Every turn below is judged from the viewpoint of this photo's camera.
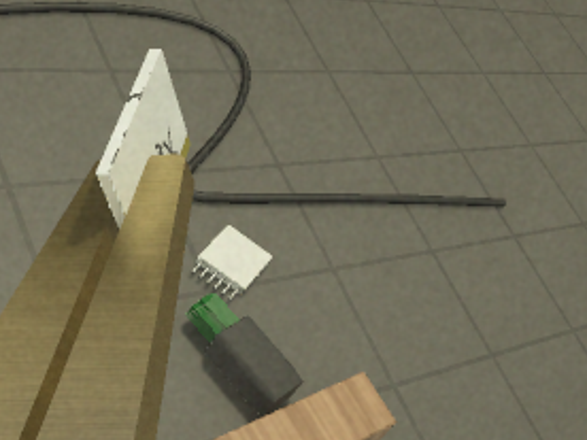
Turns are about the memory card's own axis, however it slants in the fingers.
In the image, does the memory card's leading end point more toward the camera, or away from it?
Away
